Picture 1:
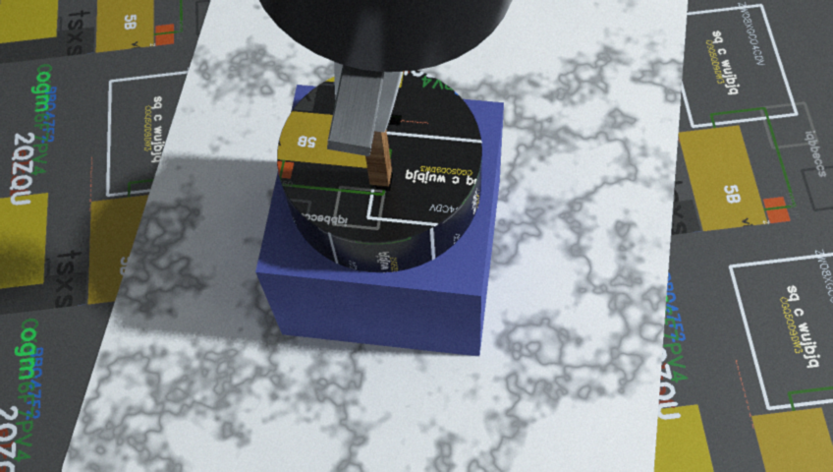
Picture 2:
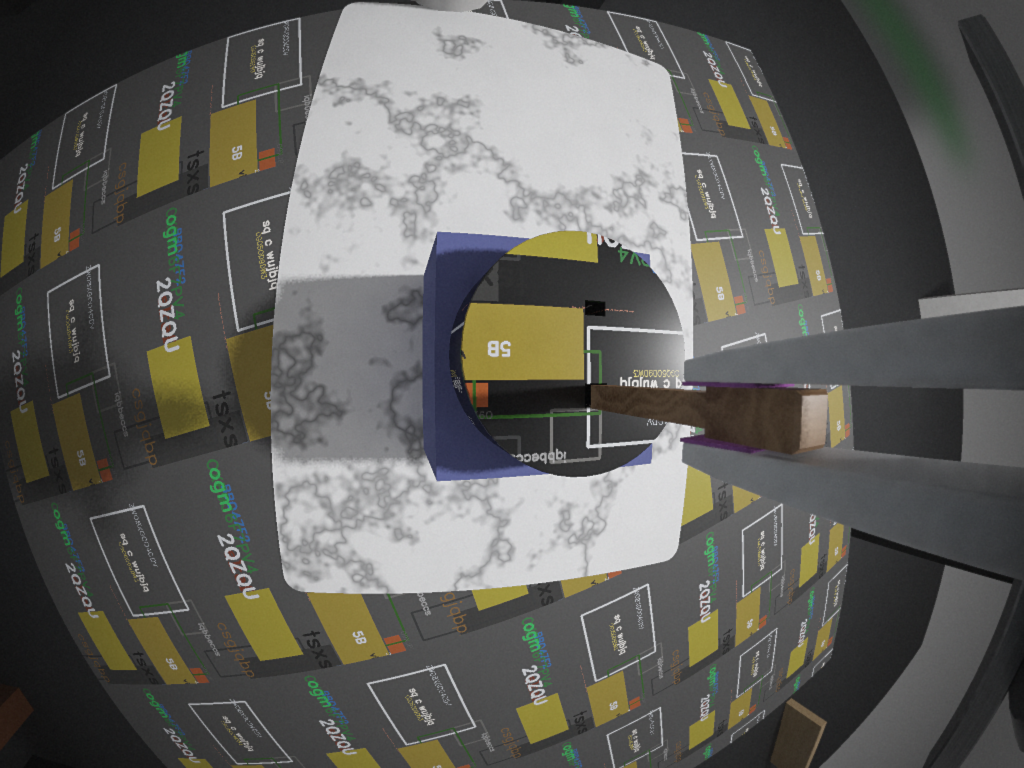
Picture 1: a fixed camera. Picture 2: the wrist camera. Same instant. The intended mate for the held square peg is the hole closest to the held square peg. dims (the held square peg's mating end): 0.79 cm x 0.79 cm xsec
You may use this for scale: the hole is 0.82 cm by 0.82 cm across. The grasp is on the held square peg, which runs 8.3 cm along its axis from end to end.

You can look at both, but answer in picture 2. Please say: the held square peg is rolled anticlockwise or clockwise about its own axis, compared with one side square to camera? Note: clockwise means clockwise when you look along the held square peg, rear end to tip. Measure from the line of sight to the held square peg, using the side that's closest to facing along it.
Anticlockwise
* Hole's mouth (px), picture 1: (381, 181)
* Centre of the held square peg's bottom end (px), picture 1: (380, 177)
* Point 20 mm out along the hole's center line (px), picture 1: (377, 156)
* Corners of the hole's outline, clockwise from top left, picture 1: (373, 171), (392, 173), (389, 190), (370, 188)
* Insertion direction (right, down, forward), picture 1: [0.04, 0.45, 0.89]
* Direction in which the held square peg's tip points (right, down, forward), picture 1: [0.04, 0.44, 0.90]
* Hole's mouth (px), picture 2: (596, 395)
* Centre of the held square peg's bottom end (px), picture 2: (600, 396)
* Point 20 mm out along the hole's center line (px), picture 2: (626, 398)
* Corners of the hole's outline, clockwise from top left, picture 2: (585, 384), (606, 383), (606, 407), (585, 407)
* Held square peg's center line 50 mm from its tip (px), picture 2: (698, 407)
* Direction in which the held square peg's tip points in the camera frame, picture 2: [-0.27, -0.03, 0.96]
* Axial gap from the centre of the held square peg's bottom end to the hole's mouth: 3.2 mm
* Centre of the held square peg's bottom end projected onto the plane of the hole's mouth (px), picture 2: (596, 396)
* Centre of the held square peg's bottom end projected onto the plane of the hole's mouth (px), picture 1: (381, 181)
